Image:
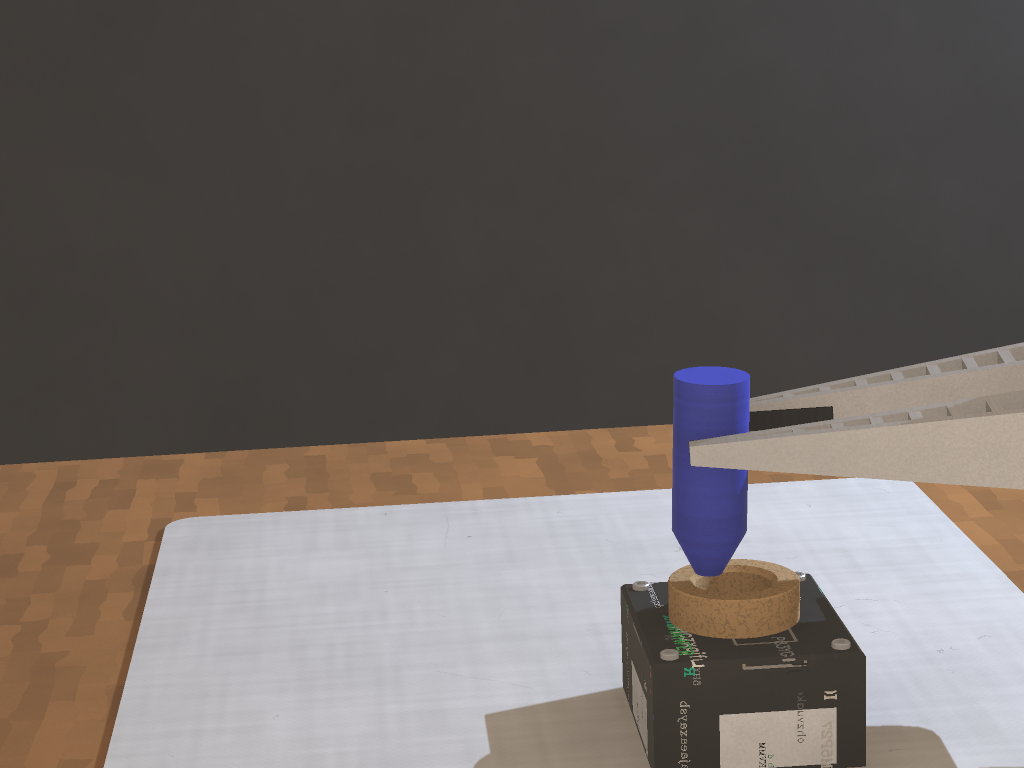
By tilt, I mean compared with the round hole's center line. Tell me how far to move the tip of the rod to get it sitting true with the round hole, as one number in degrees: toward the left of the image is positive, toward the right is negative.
-2°
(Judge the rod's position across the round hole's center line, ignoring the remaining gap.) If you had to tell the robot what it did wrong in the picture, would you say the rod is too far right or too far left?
I'd say it's too far left.
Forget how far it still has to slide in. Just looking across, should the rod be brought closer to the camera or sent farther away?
farther away
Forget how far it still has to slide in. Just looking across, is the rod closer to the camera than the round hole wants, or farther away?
closer
